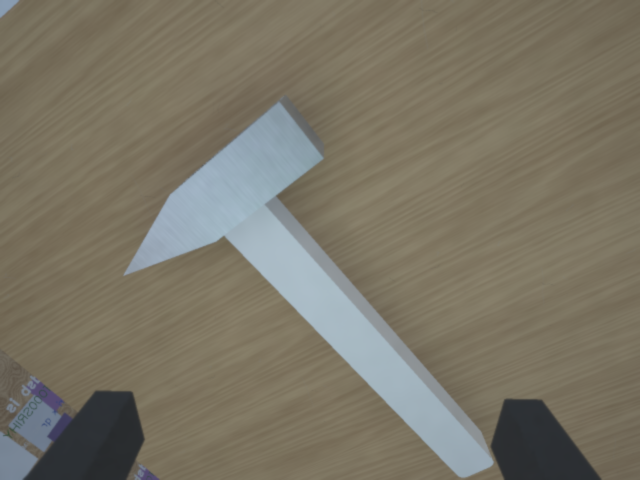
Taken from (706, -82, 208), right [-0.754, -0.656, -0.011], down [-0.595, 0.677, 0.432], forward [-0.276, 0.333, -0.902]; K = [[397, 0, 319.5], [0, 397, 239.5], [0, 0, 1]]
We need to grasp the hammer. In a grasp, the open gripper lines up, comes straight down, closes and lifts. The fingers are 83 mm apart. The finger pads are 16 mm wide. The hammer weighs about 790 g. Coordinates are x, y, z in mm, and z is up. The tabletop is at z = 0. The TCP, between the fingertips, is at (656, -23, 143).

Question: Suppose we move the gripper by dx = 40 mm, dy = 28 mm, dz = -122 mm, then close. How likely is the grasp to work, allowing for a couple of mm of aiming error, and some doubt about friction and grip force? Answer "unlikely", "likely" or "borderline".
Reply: borderline
